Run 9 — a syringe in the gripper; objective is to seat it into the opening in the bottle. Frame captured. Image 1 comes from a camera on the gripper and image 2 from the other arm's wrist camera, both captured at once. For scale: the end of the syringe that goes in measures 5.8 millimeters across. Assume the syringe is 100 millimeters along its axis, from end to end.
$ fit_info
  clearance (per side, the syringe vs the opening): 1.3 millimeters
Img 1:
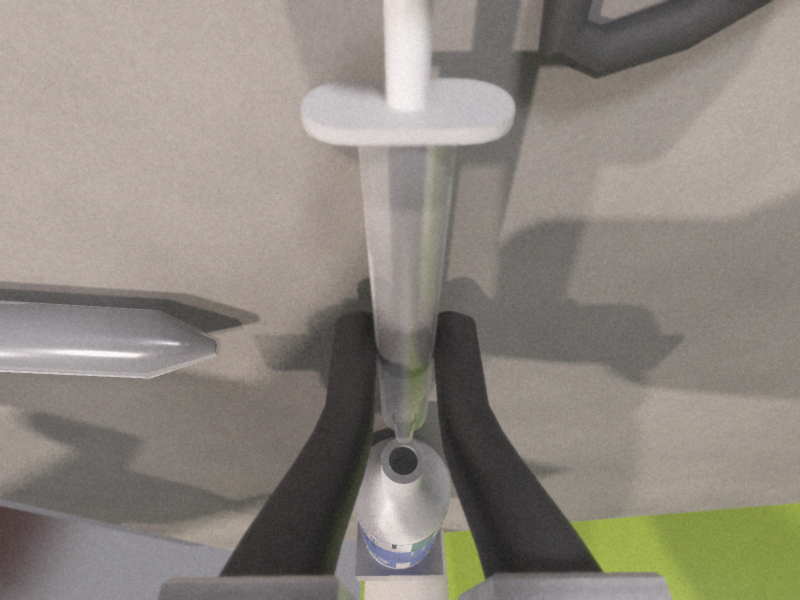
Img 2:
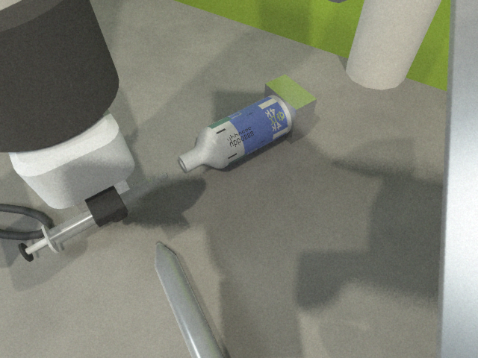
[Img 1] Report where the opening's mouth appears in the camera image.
(403, 459)
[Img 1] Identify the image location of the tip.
(404, 434)
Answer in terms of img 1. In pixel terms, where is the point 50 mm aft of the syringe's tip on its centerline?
(405, 316)
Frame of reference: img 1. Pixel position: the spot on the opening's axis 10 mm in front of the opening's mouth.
(404, 447)
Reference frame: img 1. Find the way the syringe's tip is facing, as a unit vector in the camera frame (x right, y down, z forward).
[0.00, 0.65, 0.76]
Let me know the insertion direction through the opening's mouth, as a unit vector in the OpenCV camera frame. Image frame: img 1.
[-0.02, 0.65, 0.76]
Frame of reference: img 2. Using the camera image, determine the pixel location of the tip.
(166, 174)
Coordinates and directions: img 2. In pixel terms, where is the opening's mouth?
(182, 164)
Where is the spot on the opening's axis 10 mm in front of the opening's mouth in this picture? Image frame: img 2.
(170, 170)
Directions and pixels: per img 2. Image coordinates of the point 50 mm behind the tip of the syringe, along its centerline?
(100, 211)
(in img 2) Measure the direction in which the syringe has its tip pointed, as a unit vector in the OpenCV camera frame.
[0.81, -0.49, 0.32]
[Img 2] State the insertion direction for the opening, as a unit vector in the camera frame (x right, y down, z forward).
[0.82, -0.47, 0.32]
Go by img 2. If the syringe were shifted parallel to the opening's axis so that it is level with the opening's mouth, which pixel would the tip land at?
(183, 166)
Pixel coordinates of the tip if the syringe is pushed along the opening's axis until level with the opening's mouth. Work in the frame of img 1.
(403, 452)
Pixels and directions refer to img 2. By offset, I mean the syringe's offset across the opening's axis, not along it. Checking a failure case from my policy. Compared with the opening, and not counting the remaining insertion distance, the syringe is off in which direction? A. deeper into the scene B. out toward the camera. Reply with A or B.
A
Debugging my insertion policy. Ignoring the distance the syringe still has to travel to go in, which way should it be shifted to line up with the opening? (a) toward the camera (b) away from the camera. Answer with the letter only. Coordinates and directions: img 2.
a
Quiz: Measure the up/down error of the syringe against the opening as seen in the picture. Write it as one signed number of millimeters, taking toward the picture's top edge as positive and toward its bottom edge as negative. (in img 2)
-1.3 mm
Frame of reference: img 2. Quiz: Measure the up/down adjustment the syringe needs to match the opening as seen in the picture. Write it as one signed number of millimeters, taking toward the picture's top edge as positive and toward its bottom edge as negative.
+1.3 mm
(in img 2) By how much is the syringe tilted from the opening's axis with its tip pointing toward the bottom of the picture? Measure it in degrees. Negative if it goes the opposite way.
-1
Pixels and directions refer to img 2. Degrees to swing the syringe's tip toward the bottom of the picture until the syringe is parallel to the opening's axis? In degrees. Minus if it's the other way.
1
